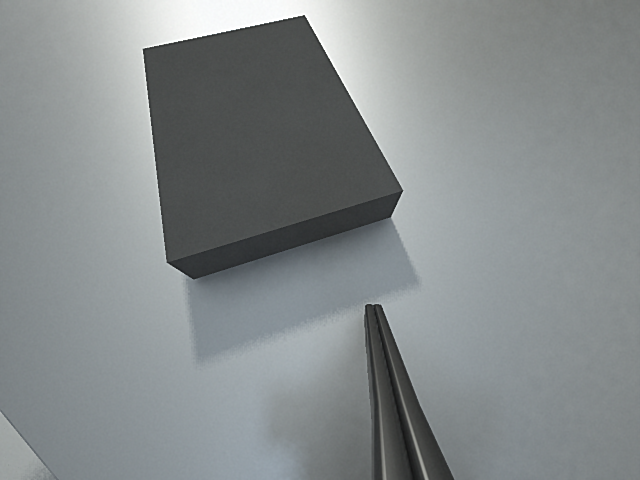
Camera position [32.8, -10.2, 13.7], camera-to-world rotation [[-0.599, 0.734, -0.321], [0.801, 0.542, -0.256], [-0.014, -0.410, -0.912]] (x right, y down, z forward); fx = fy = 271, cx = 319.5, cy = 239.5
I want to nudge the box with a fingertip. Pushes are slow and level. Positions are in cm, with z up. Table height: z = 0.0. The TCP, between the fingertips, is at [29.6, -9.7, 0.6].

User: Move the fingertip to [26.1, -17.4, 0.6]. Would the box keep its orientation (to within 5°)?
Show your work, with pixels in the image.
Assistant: The push goes from [372, 311] to [292, 182].
In the image, it goes mostly up.
The center of mass is at [257, 126]. Projected to the push's height, it's at [260, 135].
The push's line passes through the center of mass.
Pushing up, through the center of mass, slides it with almost no turn.
Answer: Yes

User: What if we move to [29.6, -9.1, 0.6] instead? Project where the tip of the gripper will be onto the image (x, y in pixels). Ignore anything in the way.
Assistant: [384, 318]

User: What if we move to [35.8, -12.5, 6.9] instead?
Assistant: [154, 417]

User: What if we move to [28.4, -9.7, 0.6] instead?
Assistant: [385, 290]

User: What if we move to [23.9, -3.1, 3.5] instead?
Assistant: [614, 280]
